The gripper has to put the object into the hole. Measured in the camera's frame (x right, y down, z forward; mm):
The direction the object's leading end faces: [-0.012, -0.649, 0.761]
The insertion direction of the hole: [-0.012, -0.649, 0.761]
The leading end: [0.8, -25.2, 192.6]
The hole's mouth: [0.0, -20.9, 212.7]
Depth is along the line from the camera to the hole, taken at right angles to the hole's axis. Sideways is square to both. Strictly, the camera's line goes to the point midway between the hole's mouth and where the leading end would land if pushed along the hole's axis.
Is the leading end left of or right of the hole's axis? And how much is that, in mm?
Right, 1 mm
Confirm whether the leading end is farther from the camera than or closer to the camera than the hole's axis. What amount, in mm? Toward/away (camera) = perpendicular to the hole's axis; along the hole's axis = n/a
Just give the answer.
Closer, 16 mm
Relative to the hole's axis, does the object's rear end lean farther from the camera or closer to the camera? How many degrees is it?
0.0°
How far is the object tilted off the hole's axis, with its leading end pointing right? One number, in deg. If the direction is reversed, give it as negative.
0.0
